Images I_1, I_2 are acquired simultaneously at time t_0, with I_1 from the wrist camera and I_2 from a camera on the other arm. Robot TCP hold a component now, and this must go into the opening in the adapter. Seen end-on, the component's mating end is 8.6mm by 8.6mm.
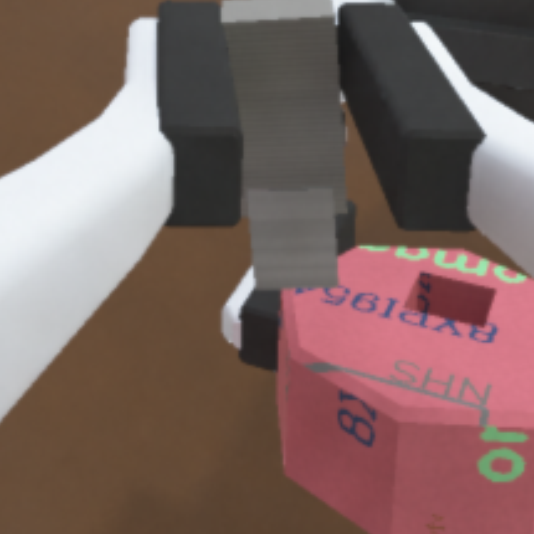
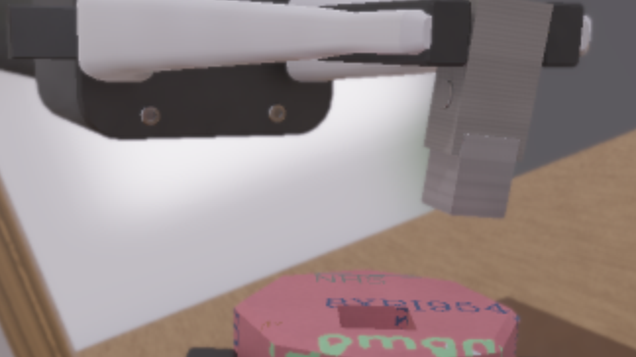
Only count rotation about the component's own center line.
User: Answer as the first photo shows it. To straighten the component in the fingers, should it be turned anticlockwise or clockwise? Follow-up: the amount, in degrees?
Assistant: anticlockwise, 5°
